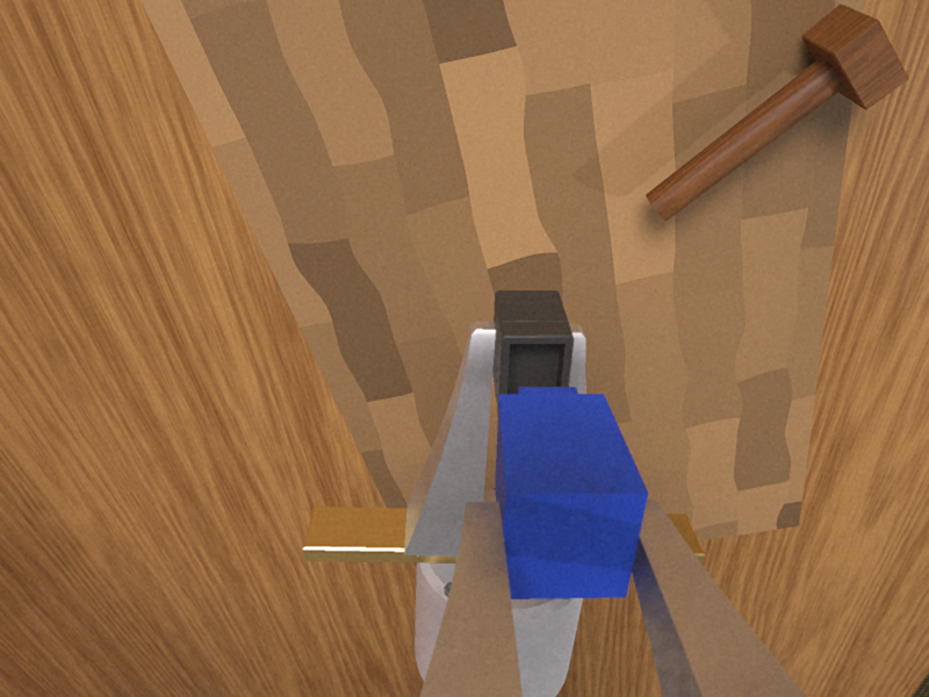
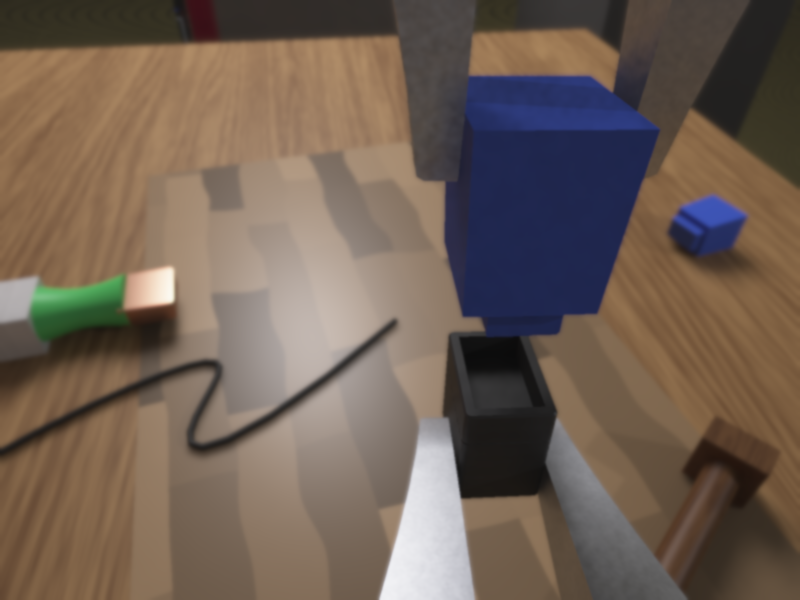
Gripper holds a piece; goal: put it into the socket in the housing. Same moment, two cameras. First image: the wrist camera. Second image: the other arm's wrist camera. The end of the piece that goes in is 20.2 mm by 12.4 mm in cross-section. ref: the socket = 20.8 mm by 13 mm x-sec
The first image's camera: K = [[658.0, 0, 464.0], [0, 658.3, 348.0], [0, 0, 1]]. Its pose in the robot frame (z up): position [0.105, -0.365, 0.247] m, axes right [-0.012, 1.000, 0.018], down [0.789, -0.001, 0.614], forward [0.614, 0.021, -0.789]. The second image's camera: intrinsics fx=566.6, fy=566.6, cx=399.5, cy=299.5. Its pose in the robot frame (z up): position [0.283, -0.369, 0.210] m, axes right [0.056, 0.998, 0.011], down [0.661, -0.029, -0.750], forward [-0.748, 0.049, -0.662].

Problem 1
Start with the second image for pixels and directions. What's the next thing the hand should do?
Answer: It's lined up and straight, so slide it straight in.
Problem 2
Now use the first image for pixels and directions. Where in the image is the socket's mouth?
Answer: (534, 380)
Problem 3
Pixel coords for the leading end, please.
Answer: (543, 422)
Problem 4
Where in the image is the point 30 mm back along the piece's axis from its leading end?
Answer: (564, 524)
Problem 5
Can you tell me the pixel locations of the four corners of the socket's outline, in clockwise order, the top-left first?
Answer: (510, 344), (565, 343), (557, 414), (506, 415)
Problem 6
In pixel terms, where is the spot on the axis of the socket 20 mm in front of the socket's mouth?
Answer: (545, 432)
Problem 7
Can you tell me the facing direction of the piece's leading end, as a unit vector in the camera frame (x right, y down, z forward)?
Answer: [-0.03, -0.53, 0.85]
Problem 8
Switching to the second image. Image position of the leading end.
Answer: (509, 302)
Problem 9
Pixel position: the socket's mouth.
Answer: (498, 369)
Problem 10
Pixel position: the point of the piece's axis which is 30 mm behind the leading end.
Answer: (534, 139)
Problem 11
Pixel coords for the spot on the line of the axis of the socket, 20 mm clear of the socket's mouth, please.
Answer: (511, 284)
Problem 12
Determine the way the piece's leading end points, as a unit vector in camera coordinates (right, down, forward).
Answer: [-0.01, 0.82, 0.58]
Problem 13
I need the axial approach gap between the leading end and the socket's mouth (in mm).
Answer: 16 mm
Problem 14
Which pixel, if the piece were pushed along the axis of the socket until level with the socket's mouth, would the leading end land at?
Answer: (499, 369)
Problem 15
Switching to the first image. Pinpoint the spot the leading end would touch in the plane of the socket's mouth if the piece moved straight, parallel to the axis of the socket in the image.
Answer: (534, 380)
